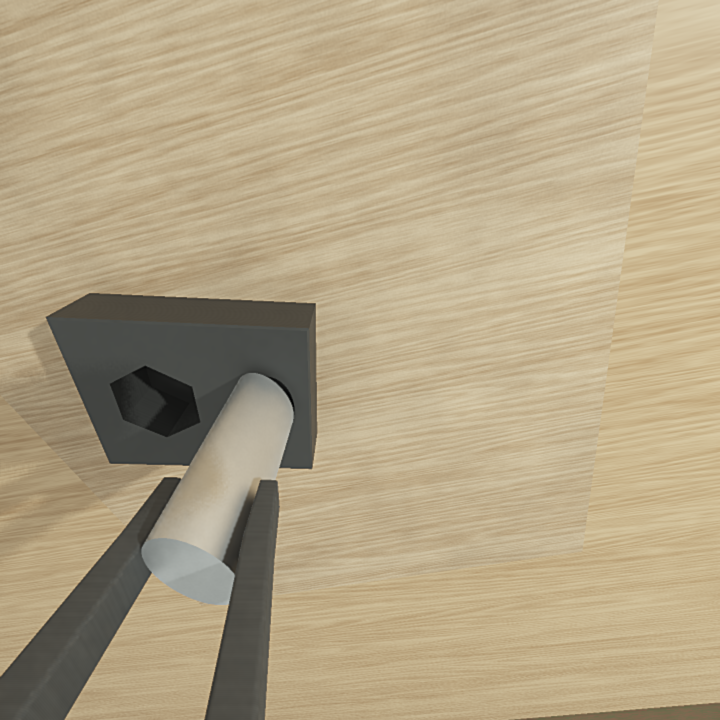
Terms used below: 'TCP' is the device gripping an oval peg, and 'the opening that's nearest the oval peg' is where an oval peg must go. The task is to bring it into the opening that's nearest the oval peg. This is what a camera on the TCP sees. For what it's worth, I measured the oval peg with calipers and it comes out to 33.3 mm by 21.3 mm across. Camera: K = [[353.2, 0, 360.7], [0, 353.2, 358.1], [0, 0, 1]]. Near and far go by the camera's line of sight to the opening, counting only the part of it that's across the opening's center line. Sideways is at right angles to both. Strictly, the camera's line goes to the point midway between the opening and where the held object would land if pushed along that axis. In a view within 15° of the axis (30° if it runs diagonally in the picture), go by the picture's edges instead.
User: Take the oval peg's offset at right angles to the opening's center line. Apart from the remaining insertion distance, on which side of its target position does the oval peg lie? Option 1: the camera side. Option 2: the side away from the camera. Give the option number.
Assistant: 1
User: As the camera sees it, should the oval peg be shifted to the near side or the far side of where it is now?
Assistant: the far side
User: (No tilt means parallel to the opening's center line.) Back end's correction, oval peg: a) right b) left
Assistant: a
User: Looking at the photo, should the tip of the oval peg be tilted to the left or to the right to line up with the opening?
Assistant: To the left.
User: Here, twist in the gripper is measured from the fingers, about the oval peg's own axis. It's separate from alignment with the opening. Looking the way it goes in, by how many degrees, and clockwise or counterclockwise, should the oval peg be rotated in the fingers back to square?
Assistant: It should be rotated 25° clockwise back to square.
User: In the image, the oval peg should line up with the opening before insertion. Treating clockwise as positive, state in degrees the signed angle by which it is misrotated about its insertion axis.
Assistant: -25°
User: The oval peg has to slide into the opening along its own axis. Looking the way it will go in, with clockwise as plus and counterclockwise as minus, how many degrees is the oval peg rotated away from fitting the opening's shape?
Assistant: -25°
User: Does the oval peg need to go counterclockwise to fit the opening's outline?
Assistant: No
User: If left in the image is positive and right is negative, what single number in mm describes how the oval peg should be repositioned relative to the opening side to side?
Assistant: -2.4 mm
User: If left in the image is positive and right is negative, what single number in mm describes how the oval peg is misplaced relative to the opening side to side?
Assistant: +2.4 mm
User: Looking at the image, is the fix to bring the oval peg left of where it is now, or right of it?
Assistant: The fix is to bring it right.
